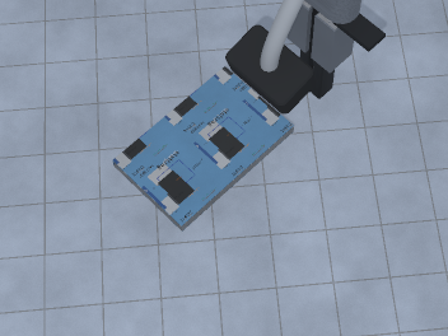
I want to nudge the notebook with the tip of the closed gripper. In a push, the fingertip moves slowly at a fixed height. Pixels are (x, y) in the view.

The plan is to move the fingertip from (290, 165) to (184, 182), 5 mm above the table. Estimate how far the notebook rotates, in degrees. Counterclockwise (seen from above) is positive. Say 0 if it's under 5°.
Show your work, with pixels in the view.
In the view, it goes mostly left.
The center of mass is at (204, 145).
The push's line passes below the center of mass.
Pushing left, below the center of mass, turns it clockwise.
Answer: -16
